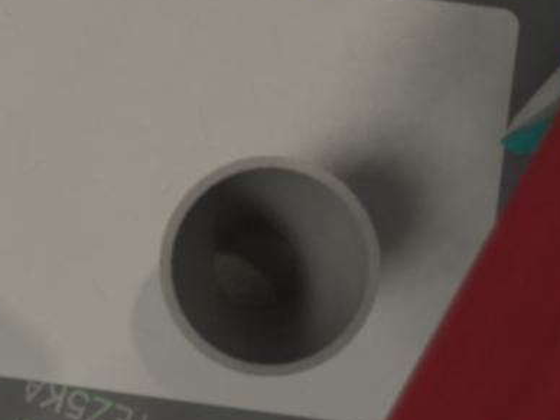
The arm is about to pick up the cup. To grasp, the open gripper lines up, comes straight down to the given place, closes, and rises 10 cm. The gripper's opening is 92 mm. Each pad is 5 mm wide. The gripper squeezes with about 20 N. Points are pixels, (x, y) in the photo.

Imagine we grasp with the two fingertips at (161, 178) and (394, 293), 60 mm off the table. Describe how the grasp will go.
It's held firmly, and lifts cleanly.
